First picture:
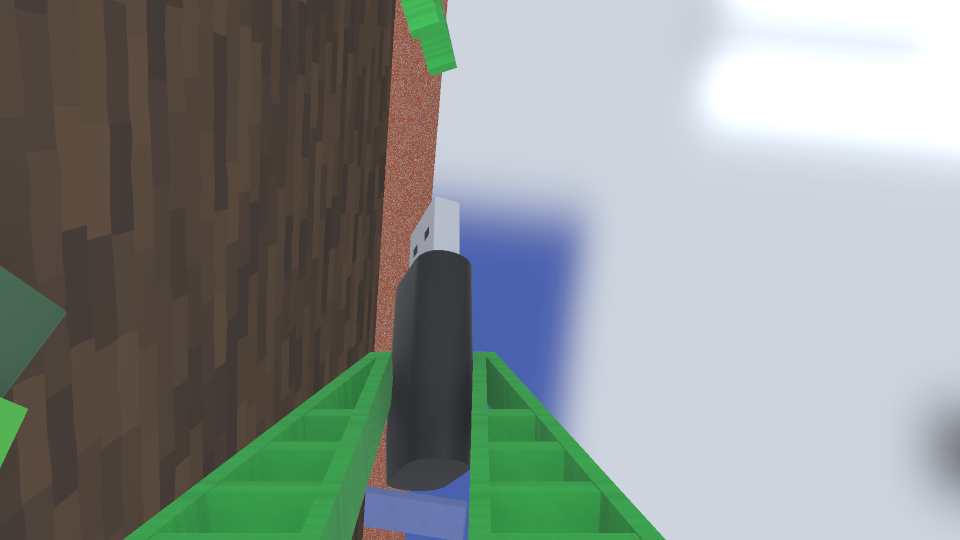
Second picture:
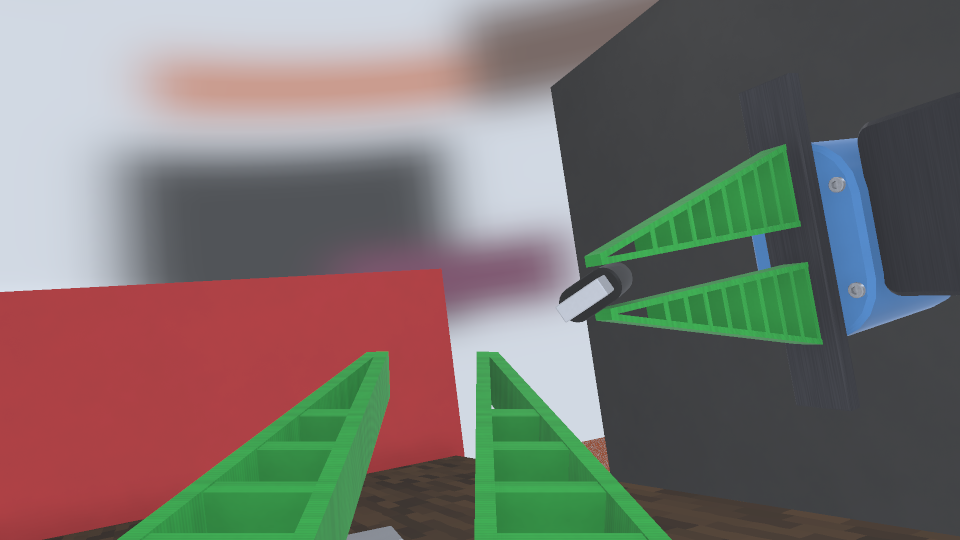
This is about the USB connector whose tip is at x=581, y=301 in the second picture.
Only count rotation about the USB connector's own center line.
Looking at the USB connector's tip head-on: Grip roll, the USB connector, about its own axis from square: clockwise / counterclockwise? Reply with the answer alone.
Counterclockwise
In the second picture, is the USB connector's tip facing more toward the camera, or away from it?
Toward
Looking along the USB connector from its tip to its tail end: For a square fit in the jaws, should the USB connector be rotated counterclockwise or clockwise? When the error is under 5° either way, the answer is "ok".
Clockwise
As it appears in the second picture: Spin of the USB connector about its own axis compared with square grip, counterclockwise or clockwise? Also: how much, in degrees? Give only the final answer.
Counterclockwise, 25°
